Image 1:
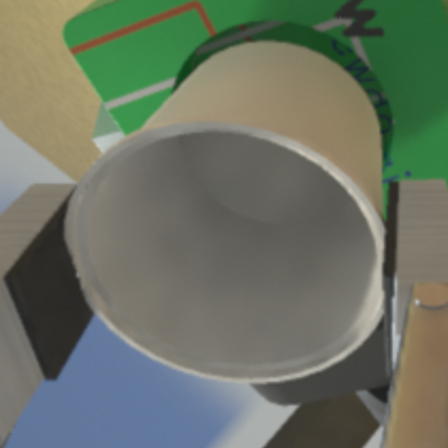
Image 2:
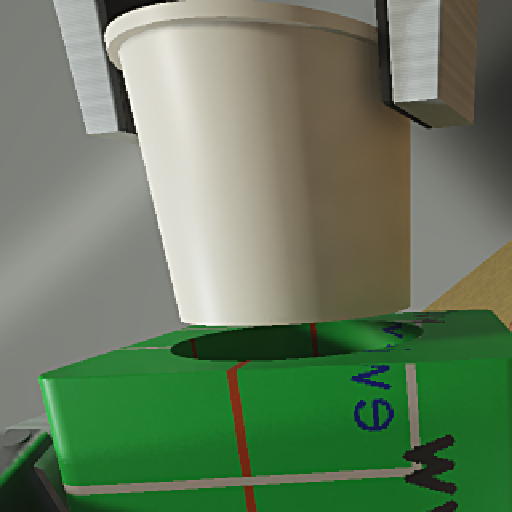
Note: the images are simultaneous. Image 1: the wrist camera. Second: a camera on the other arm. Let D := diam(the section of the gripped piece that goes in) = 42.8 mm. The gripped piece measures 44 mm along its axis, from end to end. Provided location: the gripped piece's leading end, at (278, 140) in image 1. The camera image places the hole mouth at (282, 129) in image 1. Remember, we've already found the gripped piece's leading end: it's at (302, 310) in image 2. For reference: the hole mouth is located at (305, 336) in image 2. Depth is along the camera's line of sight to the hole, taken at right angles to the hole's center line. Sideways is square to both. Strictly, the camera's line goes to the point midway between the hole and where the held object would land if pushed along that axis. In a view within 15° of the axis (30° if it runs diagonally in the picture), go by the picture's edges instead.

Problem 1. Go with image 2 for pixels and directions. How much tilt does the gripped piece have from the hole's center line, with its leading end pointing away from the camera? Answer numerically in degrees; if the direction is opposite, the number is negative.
0
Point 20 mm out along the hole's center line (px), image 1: (265, 175)
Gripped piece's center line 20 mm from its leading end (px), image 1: (260, 189)
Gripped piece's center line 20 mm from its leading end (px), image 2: (290, 204)
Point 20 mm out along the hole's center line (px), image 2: (293, 233)
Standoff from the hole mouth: 5 mm
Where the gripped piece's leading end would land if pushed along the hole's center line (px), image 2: (305, 336)
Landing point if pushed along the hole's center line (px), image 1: (282, 129)
